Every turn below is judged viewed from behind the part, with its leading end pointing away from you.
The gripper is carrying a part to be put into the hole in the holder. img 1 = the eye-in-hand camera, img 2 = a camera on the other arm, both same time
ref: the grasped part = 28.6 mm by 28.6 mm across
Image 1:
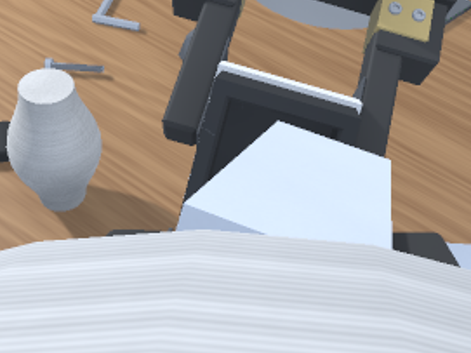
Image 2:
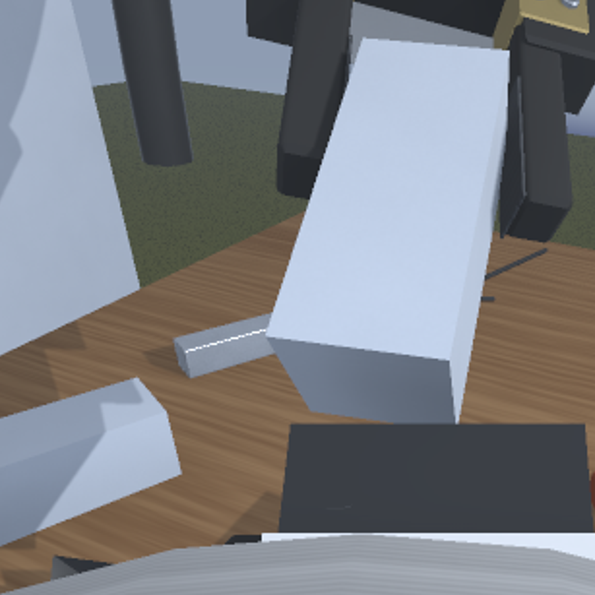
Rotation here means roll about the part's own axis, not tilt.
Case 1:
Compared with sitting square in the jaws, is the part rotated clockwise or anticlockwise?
Clockwise
